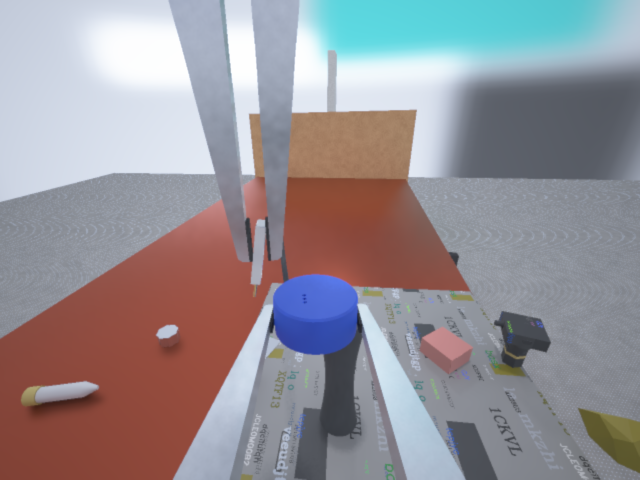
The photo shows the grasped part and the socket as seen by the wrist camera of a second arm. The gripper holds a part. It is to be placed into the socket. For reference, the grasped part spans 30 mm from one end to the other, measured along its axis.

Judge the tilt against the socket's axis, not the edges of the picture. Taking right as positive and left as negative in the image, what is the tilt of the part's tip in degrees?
-10°
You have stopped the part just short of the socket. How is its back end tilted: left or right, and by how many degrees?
Right, 10°
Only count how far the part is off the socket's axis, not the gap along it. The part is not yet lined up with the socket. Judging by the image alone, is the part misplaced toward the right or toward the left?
Toward the left
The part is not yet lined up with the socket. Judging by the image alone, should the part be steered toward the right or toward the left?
Toward the right
